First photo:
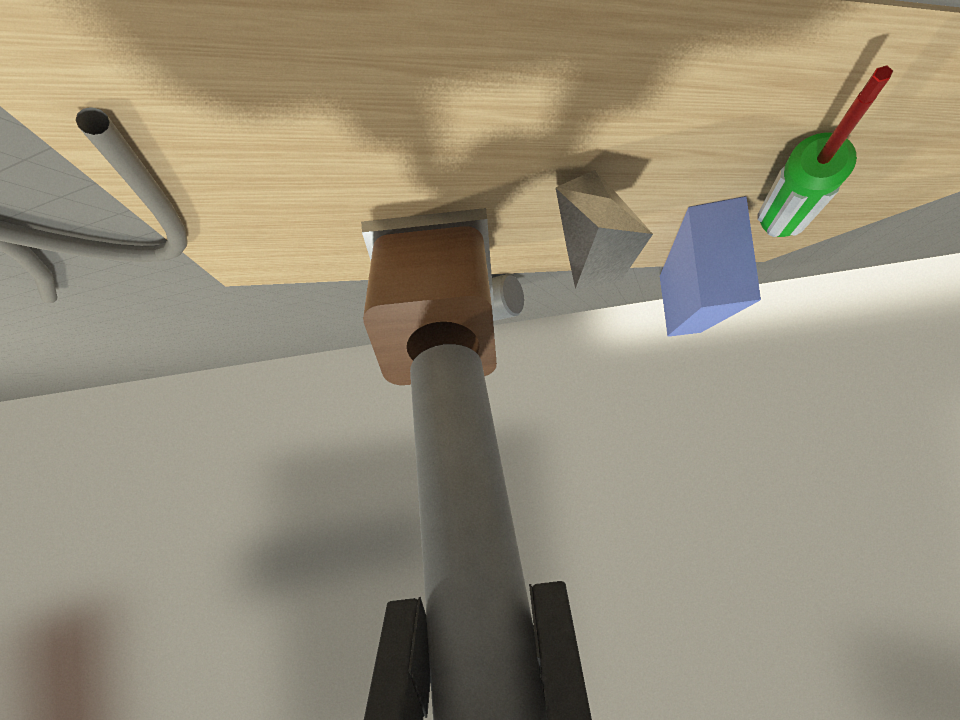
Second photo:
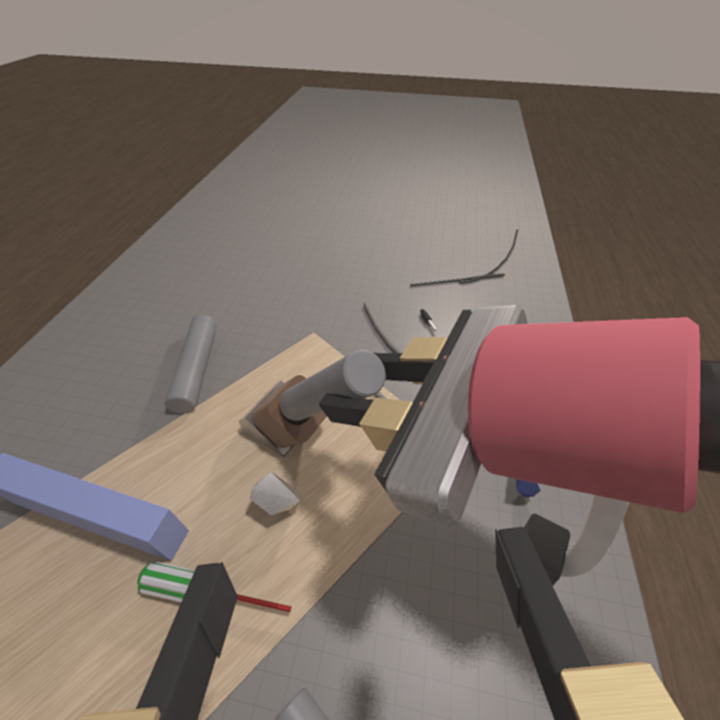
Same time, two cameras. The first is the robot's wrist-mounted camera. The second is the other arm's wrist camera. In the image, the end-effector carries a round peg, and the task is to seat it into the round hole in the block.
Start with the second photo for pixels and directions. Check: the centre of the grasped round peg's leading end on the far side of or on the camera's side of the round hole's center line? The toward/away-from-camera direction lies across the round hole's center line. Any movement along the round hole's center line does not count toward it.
camera's side

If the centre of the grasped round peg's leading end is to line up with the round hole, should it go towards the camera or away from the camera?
away

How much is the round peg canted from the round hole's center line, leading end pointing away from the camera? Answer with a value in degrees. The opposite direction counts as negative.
4

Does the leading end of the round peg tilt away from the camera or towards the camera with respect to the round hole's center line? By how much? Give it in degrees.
away, 4°

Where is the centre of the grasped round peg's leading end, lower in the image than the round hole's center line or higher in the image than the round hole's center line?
higher

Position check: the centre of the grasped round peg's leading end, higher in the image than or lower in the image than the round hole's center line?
higher
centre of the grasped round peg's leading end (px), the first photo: [446, 366]
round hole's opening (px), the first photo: [443, 347]
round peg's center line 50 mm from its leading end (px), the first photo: [461, 481]
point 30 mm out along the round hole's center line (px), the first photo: [444, 409]
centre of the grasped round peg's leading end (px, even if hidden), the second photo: [295, 404]
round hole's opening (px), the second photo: [296, 408]
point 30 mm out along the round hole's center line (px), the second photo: [311, 401]
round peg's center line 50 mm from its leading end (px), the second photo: [318, 393]
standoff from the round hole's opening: 6 mm
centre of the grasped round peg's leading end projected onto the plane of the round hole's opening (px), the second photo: [292, 405]
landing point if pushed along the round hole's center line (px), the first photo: [445, 355]
